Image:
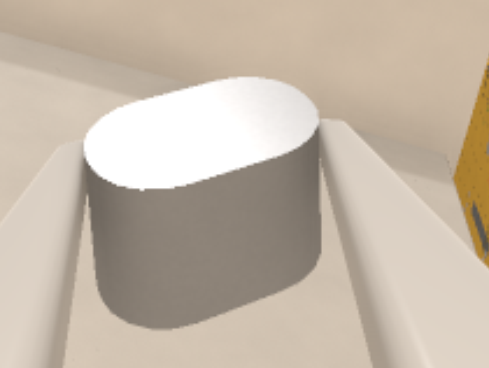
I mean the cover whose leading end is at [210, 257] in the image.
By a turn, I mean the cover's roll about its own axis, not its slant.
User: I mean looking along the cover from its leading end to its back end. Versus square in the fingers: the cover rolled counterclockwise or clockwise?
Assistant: Clockwise
